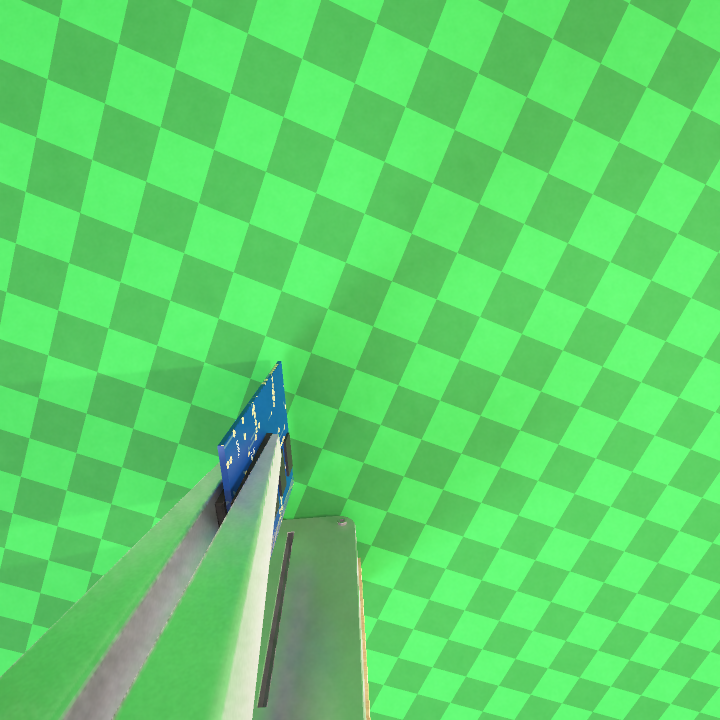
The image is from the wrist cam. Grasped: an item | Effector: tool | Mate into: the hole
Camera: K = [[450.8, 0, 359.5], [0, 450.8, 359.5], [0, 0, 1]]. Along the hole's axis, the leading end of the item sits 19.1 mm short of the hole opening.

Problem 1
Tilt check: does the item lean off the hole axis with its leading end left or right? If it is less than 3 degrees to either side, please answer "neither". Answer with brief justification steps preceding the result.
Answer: Leading end at (274,538)
50 mm back along its center line: (258,404)
If it were straight, that would be at (256,405)
The difference has a component of 1.9 px right
At about 3.25 px/mm, that's 1.9 / 3.25 = 0.6 mm
Its back end leans asin(0.6 / 50) = 1° that way, so its leading end points left
Final answer: neither

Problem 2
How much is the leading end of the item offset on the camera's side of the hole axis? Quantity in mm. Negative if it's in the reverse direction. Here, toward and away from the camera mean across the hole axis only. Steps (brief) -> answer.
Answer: Leading end at (274,538), hole at (279,599)
Gap along the axis ≈ 19.1 mm
Pushed straight in, it lands at (280,583)
Its miss has a component of 15.6 px farther from the camera
Scale that way ≈ 2.11 px/mm
Offset = 15.6 / 2.11 = 7.4 mm
Final answer: -7.4

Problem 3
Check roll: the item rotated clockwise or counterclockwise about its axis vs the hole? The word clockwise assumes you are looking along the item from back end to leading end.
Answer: clockwise

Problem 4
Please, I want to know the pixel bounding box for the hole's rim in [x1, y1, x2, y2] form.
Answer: [257, 532, 293, 704]

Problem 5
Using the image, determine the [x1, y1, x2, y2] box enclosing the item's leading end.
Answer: [245, 485, 293, 621]

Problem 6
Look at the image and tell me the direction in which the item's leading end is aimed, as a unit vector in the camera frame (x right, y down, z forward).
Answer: [0.05, 0.96, 0.28]
